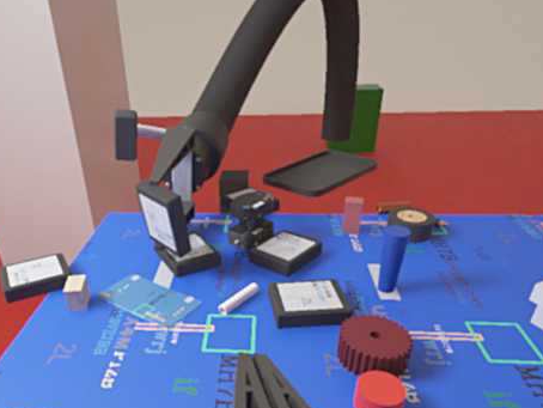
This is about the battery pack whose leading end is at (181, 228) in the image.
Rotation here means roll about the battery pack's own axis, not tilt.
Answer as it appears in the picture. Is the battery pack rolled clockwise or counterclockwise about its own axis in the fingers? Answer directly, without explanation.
Counterclockwise
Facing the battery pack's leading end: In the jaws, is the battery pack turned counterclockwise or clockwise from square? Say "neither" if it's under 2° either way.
Counterclockwise
